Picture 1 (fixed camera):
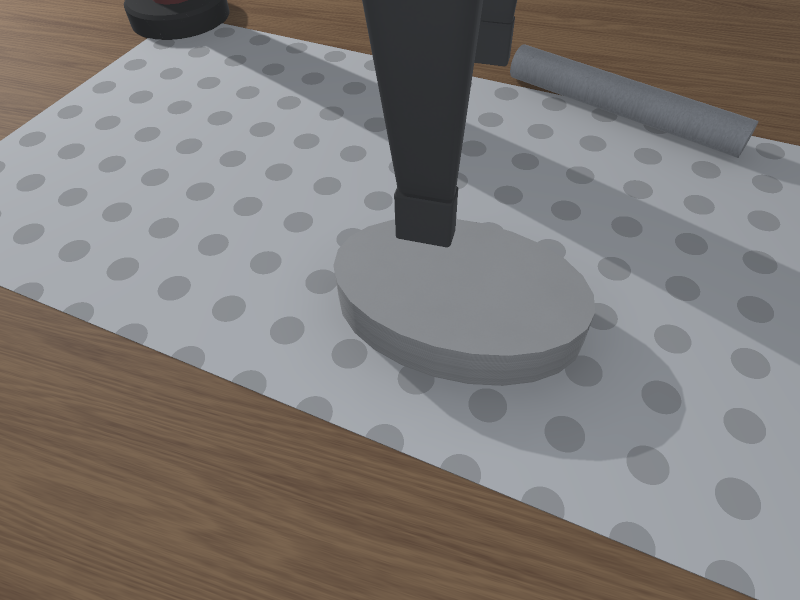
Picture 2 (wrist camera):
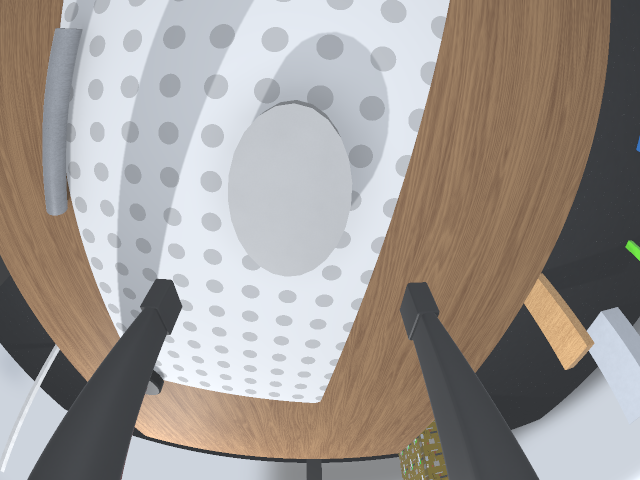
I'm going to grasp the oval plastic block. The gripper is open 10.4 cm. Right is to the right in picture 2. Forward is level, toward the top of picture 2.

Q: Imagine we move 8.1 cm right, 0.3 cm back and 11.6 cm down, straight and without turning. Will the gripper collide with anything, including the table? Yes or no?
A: Yes

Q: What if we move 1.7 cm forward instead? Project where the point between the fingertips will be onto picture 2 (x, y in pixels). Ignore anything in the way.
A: [284, 267]

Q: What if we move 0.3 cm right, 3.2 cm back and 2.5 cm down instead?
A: [299, 307]

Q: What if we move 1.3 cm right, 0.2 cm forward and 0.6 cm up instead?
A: [317, 305]

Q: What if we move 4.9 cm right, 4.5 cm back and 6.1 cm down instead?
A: [366, 281]

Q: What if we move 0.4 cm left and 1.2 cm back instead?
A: [280, 317]

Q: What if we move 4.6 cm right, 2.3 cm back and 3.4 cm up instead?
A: [394, 387]

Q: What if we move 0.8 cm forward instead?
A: [285, 285]

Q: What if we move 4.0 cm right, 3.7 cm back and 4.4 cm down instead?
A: [359, 290]
